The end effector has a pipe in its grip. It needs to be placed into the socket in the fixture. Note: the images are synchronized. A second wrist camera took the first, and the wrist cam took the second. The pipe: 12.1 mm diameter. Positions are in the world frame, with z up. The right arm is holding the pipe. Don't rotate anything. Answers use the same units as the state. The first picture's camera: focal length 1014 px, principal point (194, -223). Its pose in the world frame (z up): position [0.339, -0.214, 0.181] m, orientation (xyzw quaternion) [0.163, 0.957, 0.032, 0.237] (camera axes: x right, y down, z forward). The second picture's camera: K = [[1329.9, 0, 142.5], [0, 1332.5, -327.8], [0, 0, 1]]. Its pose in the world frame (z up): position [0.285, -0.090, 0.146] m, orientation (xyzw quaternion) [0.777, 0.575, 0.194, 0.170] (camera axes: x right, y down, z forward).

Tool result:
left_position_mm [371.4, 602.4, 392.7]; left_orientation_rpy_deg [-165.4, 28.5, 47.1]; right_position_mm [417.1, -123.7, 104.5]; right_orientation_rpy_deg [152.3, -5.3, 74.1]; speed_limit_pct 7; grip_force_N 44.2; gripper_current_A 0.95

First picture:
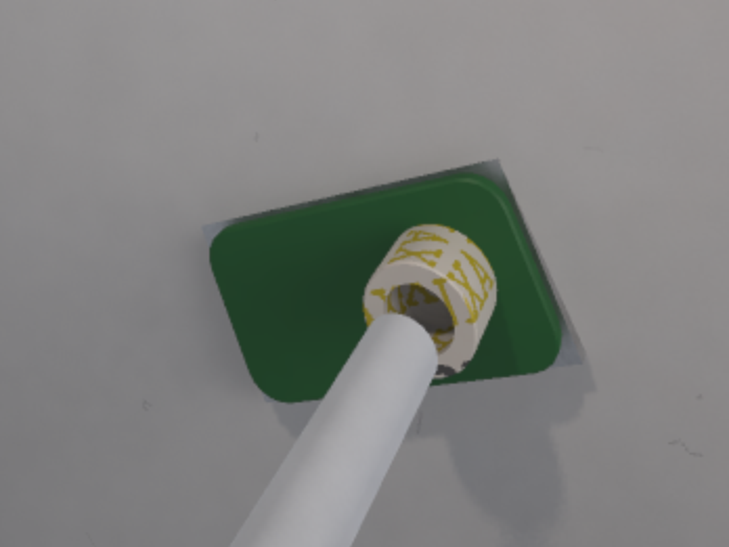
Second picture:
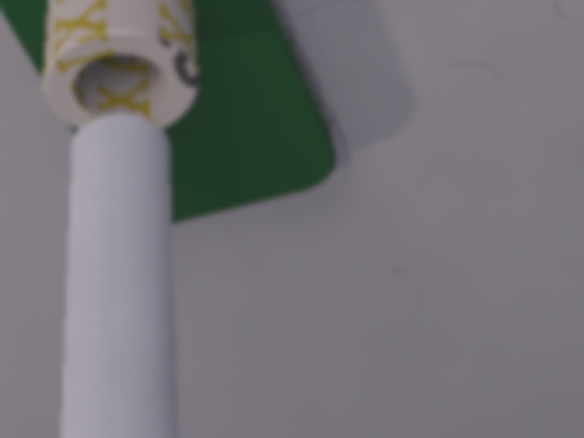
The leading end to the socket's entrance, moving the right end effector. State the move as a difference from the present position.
[-0.1, 0.9, -9.5]
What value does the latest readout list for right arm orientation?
[152.3, -5.3, 74.1]
